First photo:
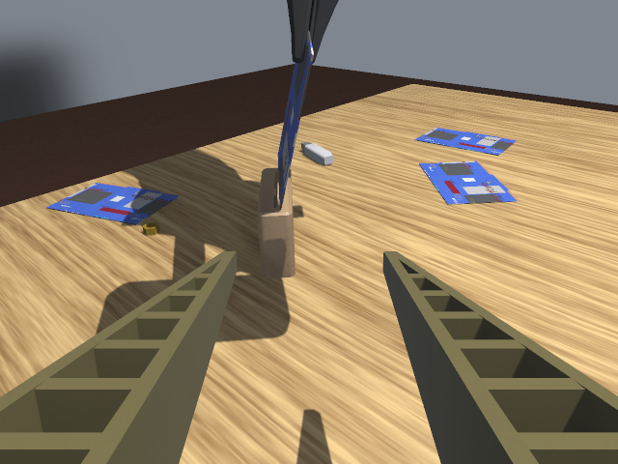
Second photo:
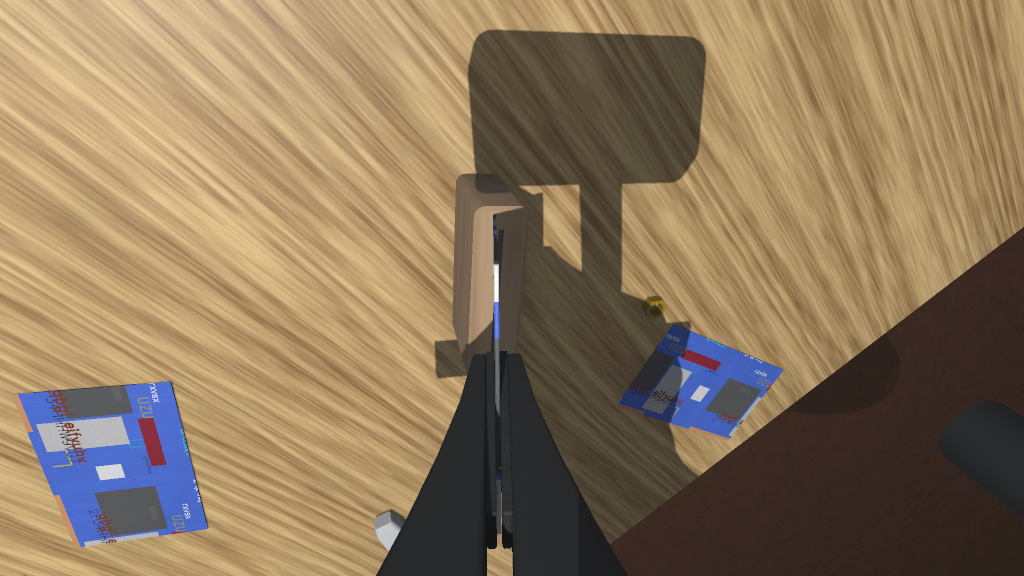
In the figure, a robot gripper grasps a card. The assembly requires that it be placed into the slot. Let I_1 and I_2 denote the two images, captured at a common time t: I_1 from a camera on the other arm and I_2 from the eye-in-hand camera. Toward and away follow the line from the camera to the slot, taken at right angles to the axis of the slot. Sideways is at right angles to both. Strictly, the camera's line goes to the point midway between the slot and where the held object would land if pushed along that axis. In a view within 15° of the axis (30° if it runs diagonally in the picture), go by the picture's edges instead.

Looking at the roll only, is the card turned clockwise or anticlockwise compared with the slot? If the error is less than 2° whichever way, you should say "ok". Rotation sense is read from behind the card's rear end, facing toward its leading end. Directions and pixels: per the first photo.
anticlockwise
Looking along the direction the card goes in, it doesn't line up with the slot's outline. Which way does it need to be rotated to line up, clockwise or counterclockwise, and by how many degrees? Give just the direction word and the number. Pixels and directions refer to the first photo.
clockwise 2
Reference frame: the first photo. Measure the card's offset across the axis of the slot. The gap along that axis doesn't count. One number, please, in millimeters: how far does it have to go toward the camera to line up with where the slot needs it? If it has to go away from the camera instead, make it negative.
-7.0 mm
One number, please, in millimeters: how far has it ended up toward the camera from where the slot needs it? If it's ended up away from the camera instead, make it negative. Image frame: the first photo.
+7.0 mm
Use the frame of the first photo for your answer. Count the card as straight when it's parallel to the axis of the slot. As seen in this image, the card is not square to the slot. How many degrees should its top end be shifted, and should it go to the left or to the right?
12 degrees, to the left
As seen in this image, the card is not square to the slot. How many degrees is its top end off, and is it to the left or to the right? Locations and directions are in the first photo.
12 degrees, to the right
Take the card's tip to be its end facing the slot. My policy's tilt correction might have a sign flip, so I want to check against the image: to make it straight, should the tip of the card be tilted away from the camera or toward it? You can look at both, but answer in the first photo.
The tip should be tilted toward the camera.
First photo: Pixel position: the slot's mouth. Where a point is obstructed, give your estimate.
(276,187)
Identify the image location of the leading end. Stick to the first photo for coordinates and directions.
(279,180)
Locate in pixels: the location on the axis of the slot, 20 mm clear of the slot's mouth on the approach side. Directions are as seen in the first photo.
(273,156)
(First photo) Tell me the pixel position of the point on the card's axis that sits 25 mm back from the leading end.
(286,143)
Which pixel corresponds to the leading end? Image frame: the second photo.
(495,294)
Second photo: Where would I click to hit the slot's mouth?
(496,301)
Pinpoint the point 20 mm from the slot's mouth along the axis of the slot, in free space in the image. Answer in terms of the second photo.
(509,330)
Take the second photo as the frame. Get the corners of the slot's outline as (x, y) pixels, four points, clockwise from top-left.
(498,230), (504,230), (494,363), (489,364)
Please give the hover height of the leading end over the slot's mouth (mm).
7.4
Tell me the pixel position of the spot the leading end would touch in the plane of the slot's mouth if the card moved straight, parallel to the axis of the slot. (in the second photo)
(490,284)
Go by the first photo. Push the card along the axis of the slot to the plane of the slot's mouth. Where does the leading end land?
(280,192)
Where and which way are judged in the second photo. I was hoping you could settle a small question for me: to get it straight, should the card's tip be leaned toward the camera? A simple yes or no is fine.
Yes
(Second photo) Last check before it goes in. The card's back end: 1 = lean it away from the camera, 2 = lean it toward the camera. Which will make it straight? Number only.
1
